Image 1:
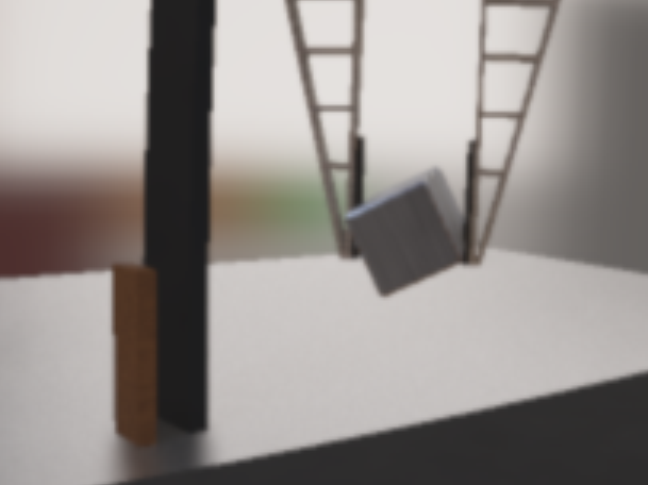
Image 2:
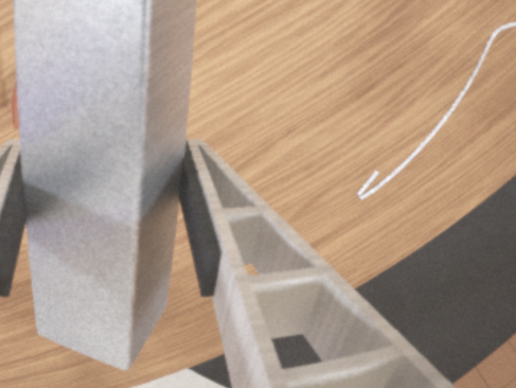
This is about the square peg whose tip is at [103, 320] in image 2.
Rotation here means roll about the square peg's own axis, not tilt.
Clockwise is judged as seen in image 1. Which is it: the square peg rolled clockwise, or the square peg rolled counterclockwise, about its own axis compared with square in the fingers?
counterclockwise
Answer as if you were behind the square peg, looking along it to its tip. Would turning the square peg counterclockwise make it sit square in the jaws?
yes
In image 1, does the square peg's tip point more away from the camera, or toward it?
toward
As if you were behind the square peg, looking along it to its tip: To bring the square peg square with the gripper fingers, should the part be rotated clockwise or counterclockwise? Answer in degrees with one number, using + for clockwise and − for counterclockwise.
-27.0
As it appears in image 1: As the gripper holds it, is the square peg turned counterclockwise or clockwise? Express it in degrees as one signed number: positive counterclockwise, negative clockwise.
27.0
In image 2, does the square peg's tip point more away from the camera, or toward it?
away
